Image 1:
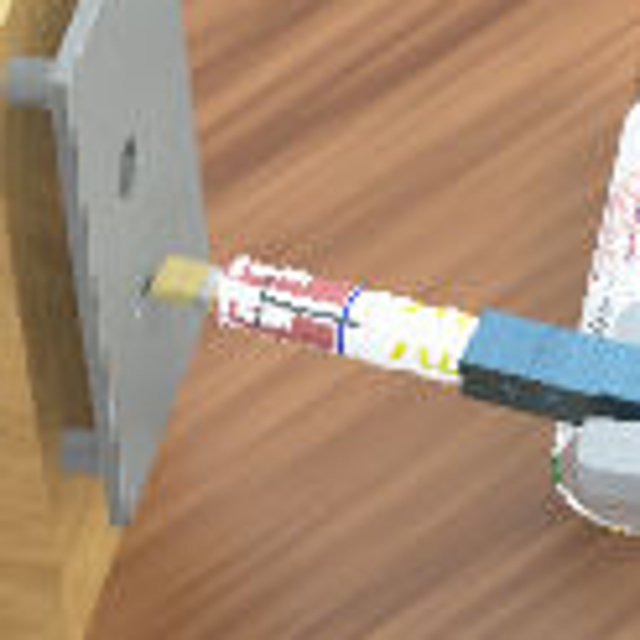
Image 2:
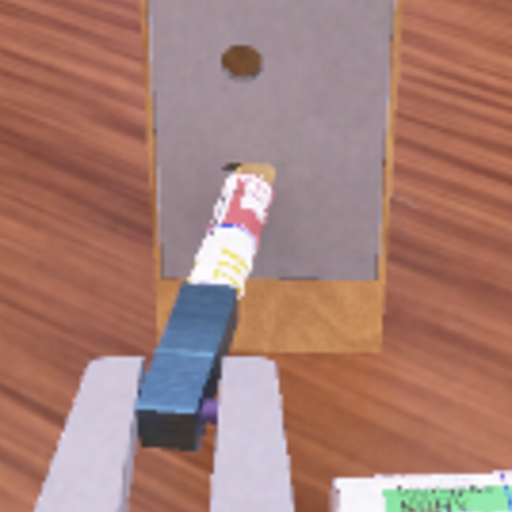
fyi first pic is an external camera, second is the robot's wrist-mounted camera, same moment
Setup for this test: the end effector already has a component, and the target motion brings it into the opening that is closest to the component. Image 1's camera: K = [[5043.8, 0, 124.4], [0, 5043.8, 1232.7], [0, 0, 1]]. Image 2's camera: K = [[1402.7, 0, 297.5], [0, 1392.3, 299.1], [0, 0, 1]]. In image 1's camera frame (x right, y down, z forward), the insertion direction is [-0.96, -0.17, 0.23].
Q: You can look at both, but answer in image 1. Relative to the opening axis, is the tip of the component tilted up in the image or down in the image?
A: up
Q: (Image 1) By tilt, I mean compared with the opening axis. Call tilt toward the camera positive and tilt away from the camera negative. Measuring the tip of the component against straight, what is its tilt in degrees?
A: -6°
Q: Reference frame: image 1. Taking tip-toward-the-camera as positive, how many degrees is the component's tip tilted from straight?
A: -6 degrees
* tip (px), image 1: (160, 273)
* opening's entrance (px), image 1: (143, 294)
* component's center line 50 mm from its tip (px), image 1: (587, 381)
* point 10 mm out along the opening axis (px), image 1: (231, 306)
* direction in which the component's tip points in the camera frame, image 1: [-0.91, -0.29, 0.30]
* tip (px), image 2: (257, 166)
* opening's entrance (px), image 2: (242, 167)
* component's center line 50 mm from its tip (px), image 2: (191, 357)
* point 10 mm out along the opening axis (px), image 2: (240, 200)
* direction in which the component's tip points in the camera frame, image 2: [0.15, -0.59, 0.80]
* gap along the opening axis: 1 mm
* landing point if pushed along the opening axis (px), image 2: (257, 161)
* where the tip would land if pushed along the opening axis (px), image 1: (148, 271)
